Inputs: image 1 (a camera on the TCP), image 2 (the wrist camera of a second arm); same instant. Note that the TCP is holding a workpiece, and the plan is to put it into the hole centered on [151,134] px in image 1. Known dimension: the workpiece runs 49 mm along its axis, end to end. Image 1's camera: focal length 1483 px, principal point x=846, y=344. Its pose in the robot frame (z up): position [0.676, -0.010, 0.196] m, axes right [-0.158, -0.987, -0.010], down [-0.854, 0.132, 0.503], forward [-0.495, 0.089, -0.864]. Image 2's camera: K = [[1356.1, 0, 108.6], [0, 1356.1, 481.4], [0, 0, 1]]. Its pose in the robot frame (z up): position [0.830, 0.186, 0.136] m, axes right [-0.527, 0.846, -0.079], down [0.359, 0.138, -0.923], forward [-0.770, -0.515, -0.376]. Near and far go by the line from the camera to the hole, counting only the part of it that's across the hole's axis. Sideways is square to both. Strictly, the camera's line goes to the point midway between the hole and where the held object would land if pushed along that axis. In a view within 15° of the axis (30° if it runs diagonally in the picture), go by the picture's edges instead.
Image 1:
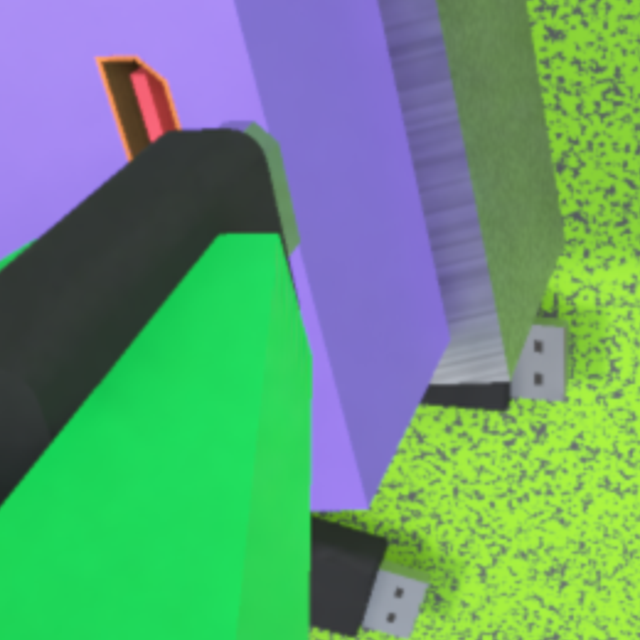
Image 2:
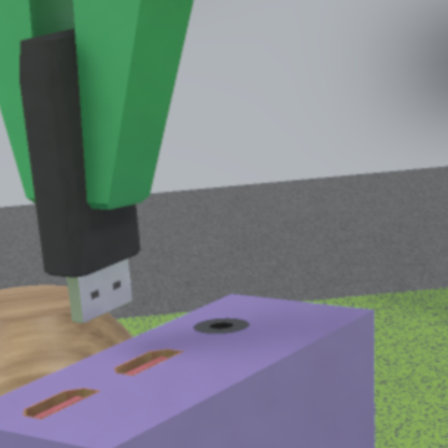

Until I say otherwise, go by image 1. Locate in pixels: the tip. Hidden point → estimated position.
x=266, y=192
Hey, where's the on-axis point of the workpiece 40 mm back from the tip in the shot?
x=62, y=416
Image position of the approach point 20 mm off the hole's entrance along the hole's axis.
x=51, y=225
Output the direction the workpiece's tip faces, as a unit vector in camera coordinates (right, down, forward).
[0.00, -0.47, 0.88]
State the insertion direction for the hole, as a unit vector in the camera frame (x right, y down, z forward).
[0.01, -0.50, 0.86]
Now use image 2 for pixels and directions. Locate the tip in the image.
x=99, y=311
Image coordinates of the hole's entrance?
x=145, y=361
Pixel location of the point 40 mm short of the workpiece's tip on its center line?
x=72, y=85
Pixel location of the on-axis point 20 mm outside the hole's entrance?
x=137, y=249
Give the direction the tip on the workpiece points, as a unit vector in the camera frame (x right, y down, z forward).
[0.11, 0.91, 0.40]
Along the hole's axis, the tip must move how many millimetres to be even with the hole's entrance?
6.9 mm
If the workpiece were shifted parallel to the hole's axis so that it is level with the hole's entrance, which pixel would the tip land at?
x=102, y=347
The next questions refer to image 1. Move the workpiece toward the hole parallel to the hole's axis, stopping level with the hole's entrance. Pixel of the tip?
x=291, y=162
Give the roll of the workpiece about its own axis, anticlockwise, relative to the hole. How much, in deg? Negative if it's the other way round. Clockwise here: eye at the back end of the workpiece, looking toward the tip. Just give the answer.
-1
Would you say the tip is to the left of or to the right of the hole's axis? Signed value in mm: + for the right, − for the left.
10.7
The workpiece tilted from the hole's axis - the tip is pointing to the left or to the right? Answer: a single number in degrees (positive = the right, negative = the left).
1
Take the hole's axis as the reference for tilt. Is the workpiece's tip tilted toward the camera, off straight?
No.
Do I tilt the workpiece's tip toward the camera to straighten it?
Yes.
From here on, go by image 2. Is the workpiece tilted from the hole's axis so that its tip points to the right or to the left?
right
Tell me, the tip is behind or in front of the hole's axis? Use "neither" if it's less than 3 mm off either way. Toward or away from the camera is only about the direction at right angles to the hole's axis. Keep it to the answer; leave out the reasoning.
behind
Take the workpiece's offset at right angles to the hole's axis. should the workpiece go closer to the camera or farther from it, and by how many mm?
closer to the camera, 10.7 mm
